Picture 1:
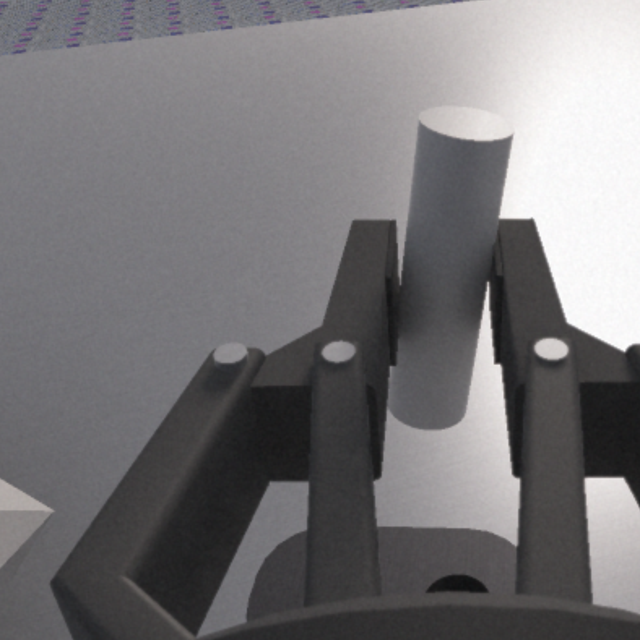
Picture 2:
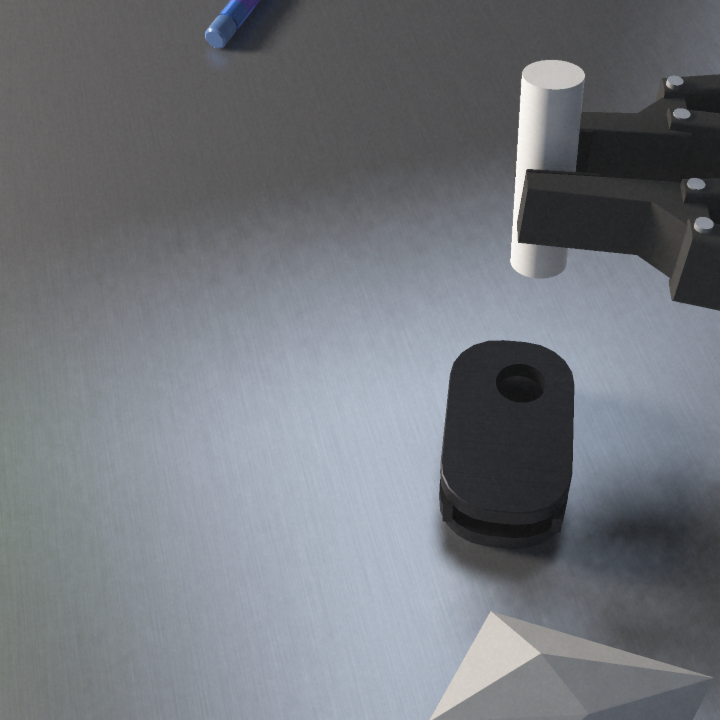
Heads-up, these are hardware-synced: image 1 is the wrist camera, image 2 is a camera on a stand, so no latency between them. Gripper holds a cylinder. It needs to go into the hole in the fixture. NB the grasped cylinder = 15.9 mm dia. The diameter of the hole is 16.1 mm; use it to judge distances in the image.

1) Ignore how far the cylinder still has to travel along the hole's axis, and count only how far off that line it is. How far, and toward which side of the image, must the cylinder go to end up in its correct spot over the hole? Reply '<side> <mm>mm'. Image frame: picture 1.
right 3.7mm
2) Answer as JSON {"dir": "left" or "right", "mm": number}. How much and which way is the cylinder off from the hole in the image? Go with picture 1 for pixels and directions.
{"dir": "left", "mm": 3.7}
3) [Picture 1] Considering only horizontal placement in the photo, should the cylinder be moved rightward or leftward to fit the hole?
It should be moved rightward.
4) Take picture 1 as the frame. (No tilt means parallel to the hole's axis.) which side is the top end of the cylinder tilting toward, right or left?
right
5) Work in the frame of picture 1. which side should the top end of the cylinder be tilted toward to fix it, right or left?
left
